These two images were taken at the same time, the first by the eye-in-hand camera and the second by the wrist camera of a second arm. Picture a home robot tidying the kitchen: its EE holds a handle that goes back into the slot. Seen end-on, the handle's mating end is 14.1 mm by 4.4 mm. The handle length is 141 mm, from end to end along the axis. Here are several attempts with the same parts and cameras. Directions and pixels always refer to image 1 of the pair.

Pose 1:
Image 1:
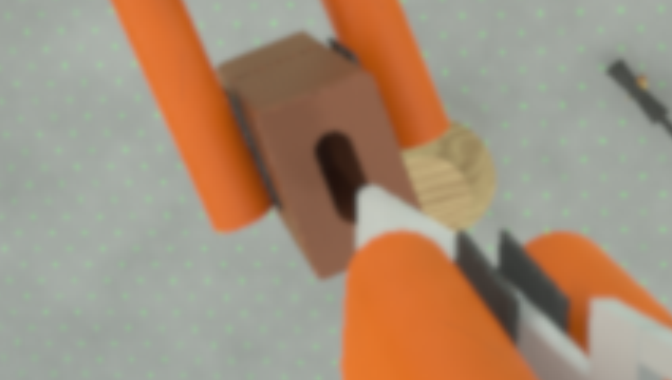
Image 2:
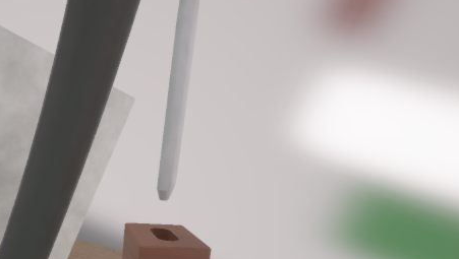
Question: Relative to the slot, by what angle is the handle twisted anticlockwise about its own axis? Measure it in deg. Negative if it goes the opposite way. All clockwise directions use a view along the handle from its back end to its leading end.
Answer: -23
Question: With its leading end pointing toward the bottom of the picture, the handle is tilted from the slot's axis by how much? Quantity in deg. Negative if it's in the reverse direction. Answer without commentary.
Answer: 7
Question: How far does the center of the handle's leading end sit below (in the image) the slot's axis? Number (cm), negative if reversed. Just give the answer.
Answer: 0.57
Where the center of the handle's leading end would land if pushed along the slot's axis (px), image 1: (352, 210)
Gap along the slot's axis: 1.08 cm

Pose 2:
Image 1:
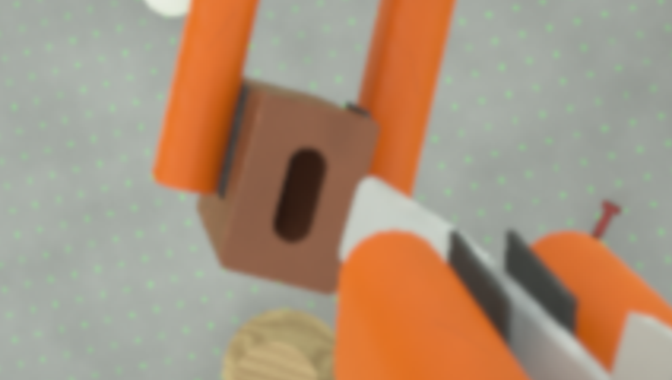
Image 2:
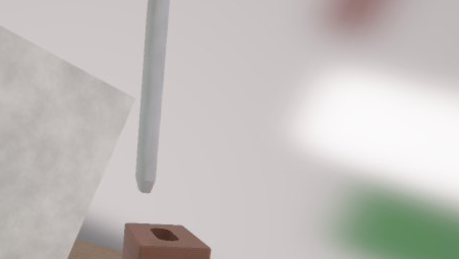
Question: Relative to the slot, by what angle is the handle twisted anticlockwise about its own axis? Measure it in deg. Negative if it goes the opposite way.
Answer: -1
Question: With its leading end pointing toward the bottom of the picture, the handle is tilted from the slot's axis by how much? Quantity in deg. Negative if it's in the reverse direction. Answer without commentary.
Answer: 0
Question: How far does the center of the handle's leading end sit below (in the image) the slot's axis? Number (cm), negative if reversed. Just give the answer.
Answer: 0.18
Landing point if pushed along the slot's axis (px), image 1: (342, 205)
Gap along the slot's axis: 1.34 cm
